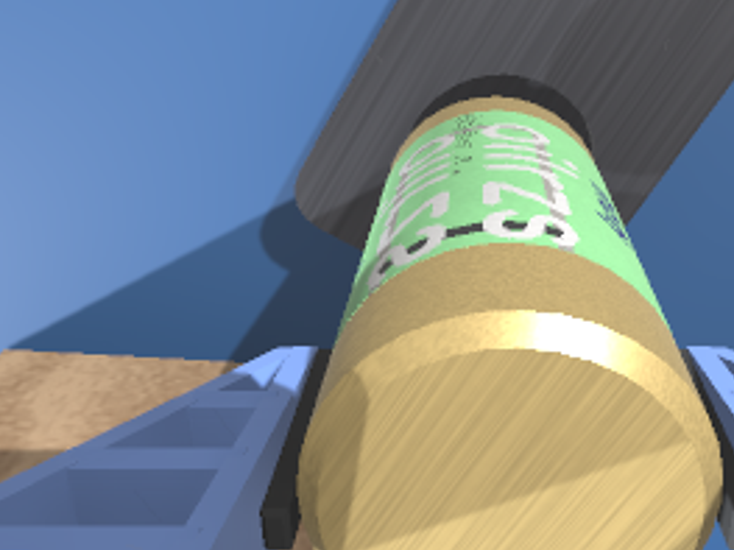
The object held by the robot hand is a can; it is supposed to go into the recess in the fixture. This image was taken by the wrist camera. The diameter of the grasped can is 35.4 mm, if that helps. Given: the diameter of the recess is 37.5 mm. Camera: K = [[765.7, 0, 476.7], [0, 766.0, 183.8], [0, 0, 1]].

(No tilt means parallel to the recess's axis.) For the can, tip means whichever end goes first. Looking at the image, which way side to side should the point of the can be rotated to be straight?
Left
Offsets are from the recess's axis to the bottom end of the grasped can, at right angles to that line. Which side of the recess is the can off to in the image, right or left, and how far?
Left, 2 mm
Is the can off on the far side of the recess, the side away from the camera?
No
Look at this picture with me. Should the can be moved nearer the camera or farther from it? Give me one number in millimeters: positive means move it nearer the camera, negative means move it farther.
-2 mm
